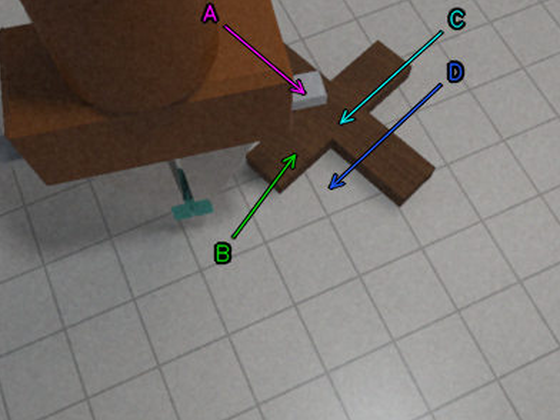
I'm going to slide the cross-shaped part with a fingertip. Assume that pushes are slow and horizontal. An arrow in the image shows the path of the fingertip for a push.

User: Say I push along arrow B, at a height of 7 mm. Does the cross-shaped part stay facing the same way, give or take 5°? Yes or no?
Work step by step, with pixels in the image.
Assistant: The push goes from [233, 237] to [294, 155].
In the image, it goes mostly up.
The center of mass is at [330, 114].
The push's line passes through the center of mass.
Pushing up, through the center of mass, slides it with almost no turn.
Answer: Yes
